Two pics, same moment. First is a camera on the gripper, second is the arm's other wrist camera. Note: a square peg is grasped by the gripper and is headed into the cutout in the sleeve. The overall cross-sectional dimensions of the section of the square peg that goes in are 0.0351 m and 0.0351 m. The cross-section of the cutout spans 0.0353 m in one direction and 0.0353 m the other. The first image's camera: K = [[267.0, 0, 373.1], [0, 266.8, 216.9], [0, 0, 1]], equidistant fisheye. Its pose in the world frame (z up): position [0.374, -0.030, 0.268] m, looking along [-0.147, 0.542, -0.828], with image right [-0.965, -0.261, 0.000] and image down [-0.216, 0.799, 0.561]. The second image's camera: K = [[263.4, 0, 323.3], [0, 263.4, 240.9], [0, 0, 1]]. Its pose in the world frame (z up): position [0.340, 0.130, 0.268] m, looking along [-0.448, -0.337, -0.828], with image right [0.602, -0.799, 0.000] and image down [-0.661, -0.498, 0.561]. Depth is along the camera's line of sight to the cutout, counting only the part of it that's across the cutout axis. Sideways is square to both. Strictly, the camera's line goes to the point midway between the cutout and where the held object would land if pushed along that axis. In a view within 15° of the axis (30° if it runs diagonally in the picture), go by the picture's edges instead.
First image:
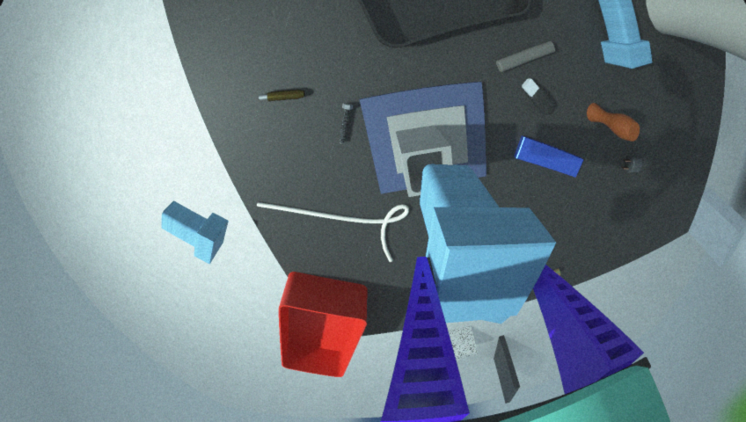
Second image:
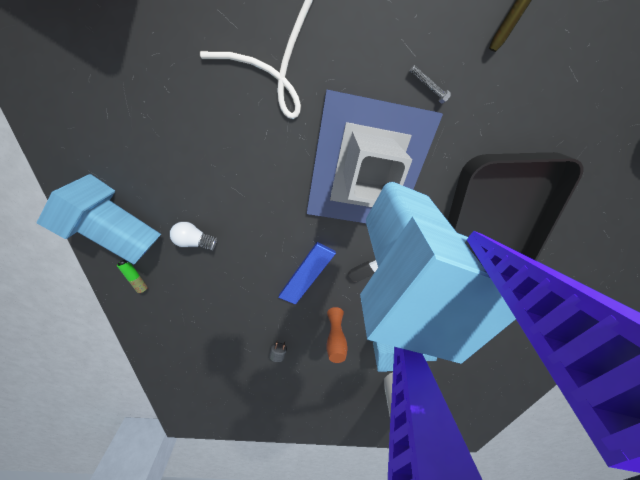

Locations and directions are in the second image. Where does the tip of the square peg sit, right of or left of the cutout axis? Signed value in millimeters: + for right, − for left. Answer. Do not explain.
2.2

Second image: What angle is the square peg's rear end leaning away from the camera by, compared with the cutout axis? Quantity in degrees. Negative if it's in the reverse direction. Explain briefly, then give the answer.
If it were straight, the square peg would be seen about 31° from end-on
It's seen about 31° from end-on
Its rear end leans 31 - 31 = 0°
Final answer: 0

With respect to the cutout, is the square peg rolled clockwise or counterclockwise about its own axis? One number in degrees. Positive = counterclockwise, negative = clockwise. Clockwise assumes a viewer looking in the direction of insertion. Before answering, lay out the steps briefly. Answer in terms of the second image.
Across its leading end, its midline runs from [384, 231] to [411, 189]
Matched to the cutout, that would run from [389, 232] to [406, 187]
So it's rolled about 12° clockwise
Final answer: -12

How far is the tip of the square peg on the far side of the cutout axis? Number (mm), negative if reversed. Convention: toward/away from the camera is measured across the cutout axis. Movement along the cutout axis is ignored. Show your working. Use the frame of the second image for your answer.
The second image: leading end at [397, 211], cutout at [378, 180]
The first image: leading end at [445, 187], cutout at [429, 172]
Let g be the gap along the axis, d the offset away from the second image's camera, and s the offset to the right in the second image
s ≈ 2.2 mm
In the second image it looks 24.6 mm out along the axis: 0.4 g + 0.91 d - 0.01 s = 24.6
In the first image it looks 14.4 mm out along the axis: 0.45 g - 0.38 d - 0.81 s = 14.4
Solving: g = 42.9 mm, d = 8.2 mm
Final answer: 8.2
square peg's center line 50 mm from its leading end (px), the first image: [465, 230]
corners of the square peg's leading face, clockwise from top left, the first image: [423, 163], [473, 165], [464, 208], [419, 208]
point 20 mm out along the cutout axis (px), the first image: [433, 182]
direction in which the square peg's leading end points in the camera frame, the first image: [0.00, -0.56, 0.83]
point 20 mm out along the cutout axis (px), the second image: [383, 190]
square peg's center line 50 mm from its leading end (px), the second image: [418, 255]
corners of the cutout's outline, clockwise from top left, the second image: [363, 154], [407, 162], [392, 203], [352, 196]
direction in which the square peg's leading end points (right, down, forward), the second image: [0.00, -0.56, 0.83]
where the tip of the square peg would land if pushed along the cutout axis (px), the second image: [385, 187]
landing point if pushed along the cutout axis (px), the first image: [433, 164]
